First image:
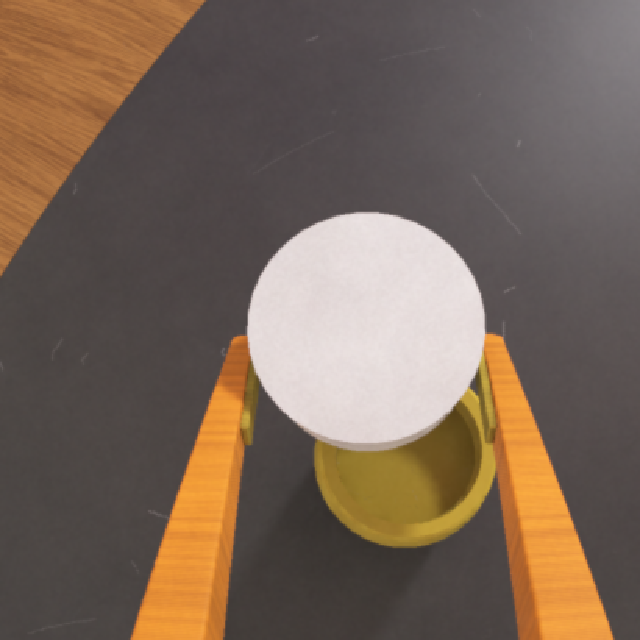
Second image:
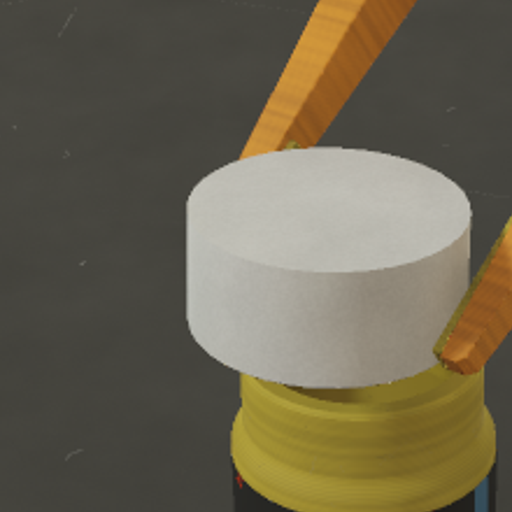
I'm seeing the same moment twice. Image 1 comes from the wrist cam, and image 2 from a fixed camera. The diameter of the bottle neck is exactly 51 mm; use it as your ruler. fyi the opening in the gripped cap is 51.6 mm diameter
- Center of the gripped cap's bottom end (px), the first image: (367, 346)
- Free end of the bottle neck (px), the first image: (409, 450)
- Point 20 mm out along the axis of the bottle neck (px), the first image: (413, 443)
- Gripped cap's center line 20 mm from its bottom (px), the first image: (366, 327)
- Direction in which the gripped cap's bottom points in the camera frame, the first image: [0.01, 0.21, 0.98]
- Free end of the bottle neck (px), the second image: (361, 351)
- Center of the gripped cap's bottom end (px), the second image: (327, 317)
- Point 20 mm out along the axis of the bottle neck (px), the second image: (359, 266)
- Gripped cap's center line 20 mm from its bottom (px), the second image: (328, 224)
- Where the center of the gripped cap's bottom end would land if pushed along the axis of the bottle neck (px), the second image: (329, 419)
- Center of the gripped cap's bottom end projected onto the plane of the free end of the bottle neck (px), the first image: (367, 365)

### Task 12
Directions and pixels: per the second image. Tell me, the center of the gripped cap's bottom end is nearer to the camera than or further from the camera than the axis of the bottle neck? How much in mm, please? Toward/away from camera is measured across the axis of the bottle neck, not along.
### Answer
Nearer, 26.5 mm

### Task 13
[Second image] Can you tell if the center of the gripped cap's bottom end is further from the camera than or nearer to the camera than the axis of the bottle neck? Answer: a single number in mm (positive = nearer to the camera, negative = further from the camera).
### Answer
26.5

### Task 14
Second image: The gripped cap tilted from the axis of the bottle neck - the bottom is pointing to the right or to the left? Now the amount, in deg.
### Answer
Left, 2°

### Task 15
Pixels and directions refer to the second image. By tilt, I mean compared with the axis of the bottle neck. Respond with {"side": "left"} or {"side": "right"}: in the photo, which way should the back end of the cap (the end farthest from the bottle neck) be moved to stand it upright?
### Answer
{"side": "left"}

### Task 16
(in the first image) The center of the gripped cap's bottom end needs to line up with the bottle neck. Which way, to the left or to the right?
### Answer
Right

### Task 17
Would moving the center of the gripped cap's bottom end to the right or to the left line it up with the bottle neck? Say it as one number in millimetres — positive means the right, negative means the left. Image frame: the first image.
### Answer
11.8

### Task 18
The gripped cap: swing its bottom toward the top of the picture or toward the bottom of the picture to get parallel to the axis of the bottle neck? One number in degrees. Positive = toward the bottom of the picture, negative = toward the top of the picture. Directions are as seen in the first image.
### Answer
1
